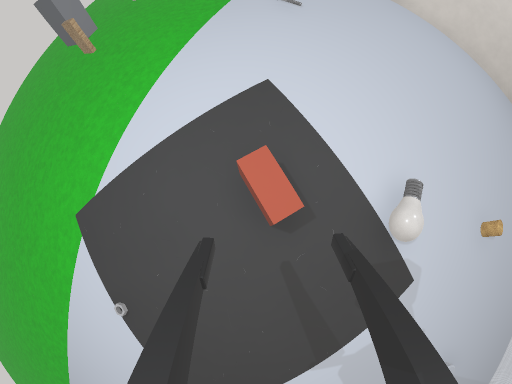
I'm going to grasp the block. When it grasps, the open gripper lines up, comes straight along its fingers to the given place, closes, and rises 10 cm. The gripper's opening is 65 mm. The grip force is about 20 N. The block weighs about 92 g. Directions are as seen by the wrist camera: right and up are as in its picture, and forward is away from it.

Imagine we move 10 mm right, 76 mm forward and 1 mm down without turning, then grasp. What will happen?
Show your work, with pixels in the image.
Open fingertips: (242, 224) and (312, 222)
Their height above the table: 42 mm
Way in: clear.
The fingers overlap it by 3 mm from their tips.
They meet a corner or a slope.
That's too steep for friction to hold.
Answer: It slips out as the fingers close.
